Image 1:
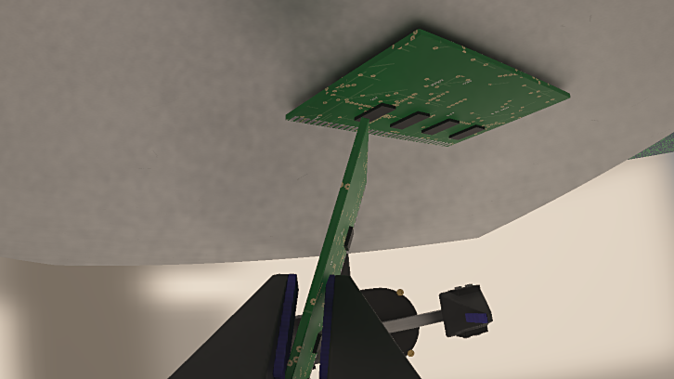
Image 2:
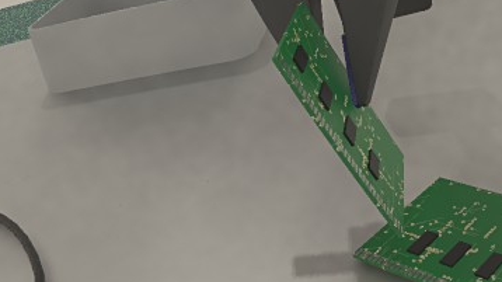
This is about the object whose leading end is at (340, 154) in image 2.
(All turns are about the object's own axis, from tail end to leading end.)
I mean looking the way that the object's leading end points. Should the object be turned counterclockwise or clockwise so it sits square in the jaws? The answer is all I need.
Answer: counterclockwise
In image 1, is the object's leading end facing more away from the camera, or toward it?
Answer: away
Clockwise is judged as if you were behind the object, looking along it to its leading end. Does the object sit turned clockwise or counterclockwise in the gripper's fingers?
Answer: clockwise
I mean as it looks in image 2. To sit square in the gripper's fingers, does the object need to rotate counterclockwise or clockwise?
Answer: clockwise
